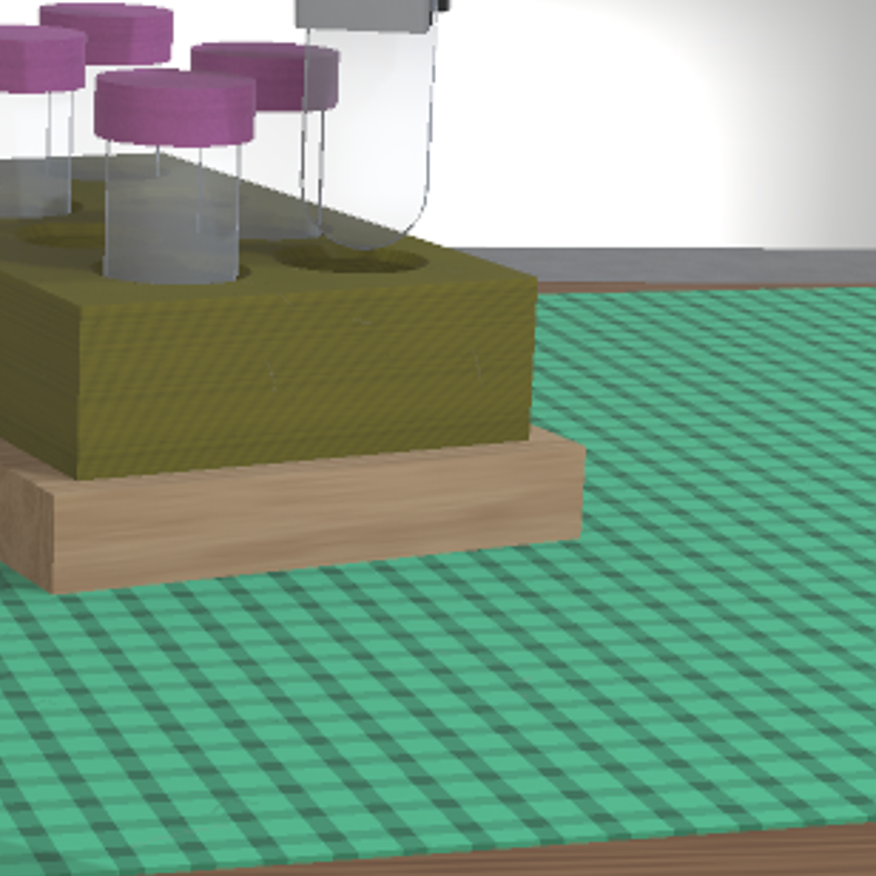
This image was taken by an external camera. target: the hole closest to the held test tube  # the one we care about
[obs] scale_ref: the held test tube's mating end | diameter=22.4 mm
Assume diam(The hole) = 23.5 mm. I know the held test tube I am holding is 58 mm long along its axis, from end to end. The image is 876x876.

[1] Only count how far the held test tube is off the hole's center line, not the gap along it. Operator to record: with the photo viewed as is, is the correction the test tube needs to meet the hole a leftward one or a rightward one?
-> Leftward

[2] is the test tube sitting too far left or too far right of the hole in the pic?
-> too far right

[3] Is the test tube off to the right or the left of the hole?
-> It's off to the right.
